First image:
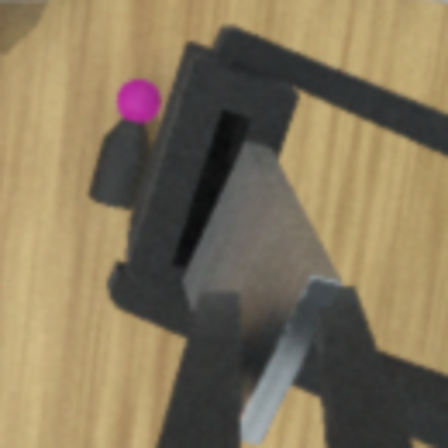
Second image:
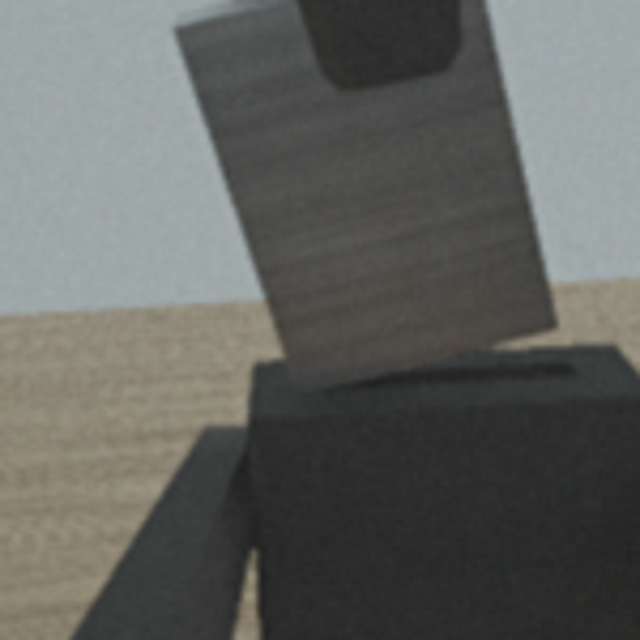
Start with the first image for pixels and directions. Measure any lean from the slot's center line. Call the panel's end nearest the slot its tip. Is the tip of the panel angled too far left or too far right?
Too far left

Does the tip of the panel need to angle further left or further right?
Further right

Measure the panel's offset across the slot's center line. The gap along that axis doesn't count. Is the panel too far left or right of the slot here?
right

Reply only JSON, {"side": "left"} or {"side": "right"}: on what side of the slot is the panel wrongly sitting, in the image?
{"side": "right"}

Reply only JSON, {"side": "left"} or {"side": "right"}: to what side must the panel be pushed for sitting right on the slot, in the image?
{"side": "left"}

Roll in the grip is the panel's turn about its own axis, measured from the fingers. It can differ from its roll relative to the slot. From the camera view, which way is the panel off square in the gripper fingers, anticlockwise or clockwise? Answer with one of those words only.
clockwise

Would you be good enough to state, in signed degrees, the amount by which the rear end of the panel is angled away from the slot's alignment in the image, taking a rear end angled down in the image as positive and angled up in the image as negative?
+17°

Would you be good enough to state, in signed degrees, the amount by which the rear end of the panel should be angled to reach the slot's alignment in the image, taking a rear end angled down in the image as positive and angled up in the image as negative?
-17°

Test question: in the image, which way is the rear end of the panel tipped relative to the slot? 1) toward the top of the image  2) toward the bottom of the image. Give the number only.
2

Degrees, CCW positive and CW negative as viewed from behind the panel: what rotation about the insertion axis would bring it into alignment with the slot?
3°

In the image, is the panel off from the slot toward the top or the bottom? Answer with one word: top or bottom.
bottom

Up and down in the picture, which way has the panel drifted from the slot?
Down
